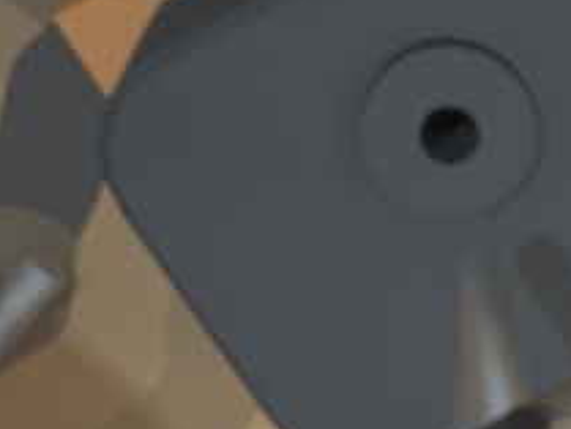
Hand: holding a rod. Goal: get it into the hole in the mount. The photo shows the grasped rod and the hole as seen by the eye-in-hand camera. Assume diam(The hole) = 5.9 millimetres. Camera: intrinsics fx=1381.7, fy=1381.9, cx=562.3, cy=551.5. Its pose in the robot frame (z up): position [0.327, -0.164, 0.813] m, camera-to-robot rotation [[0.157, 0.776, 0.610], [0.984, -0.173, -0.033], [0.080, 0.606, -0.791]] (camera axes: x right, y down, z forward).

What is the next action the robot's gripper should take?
Shift the rod 1.4 mm left and 1.8 mm towards the camera. Then guide it straight in.

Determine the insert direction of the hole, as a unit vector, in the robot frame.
[0.00, 0.00, -1.00]

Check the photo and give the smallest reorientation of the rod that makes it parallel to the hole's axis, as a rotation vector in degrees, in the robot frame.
[2, 0, 0]

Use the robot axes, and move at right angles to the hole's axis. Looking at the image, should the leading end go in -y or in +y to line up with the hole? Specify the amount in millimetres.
1.1 mm -y

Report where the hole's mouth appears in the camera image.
[449, 135]

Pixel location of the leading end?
[471, 243]

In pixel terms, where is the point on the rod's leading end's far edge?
[472, 272]

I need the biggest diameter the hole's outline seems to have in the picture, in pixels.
61

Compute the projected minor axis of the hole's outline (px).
59

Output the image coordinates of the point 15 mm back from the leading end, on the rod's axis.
[482, 326]

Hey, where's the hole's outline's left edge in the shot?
[419, 136]

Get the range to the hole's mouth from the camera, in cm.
13.9 cm

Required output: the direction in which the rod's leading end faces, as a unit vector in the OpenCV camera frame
[-0.11, -0.60, 0.79]

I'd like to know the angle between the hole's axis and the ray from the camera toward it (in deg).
20.6

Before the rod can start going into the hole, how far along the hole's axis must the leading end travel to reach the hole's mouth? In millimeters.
20.5 mm

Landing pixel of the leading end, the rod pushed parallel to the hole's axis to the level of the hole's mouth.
[465, 152]

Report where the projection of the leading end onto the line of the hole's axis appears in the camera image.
[453, 224]
